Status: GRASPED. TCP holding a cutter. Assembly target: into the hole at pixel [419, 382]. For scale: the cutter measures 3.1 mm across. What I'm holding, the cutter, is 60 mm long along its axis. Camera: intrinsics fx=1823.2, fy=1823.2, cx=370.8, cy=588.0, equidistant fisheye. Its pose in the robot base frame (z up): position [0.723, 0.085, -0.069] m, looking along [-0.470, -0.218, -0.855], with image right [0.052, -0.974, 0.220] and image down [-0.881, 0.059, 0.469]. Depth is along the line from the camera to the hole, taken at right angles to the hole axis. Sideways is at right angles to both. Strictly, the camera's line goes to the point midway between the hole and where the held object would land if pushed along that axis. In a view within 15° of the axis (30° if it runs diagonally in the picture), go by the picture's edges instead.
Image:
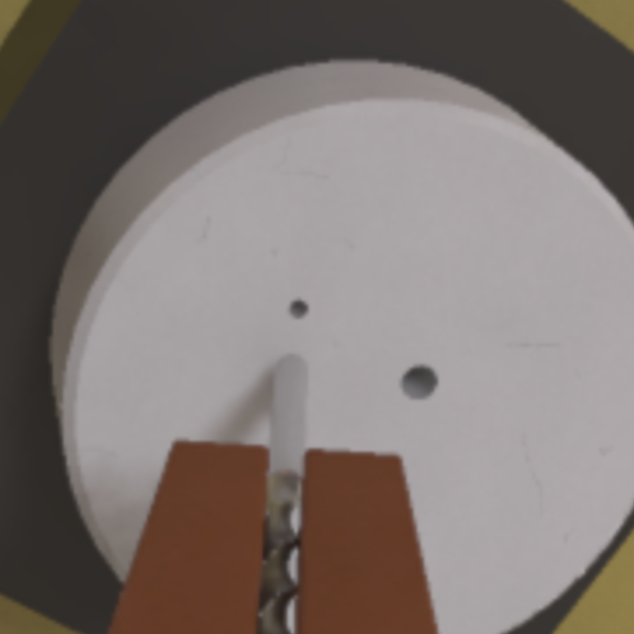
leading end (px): (291, 368)
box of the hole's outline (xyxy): [401, 365, 437, 399]
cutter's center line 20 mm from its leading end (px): (286, 453)
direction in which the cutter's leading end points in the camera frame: [-0.02, -0.46, 0.89]
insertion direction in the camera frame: [-0.22, -0.47, 0.86]
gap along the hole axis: 0 mm
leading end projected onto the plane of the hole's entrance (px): (290, 367)
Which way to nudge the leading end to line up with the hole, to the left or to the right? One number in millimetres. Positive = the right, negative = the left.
10
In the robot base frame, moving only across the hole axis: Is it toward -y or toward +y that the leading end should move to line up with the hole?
-y
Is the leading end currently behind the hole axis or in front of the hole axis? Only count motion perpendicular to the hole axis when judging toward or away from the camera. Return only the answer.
in front
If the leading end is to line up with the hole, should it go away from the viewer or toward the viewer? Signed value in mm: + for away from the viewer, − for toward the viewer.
8
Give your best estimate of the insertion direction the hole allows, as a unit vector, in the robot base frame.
[0.00, 0.00, -1.00]
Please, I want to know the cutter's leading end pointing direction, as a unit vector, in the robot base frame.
[-0.01, -0.20, -0.98]
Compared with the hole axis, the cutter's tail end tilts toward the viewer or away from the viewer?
toward
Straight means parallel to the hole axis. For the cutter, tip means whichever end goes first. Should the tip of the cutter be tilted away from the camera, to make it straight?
No
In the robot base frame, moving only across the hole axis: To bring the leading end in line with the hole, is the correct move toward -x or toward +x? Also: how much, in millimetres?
2 mm -x
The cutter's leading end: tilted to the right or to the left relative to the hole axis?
right
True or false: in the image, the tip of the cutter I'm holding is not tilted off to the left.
True
